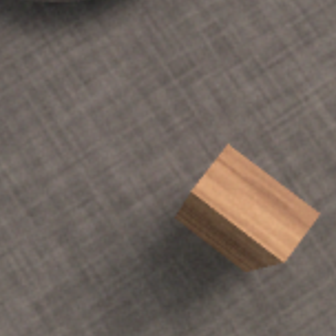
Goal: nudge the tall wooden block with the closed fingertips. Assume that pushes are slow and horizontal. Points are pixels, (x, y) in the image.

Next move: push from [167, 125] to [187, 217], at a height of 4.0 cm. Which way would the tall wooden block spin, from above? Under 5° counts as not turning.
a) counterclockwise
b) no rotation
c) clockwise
a
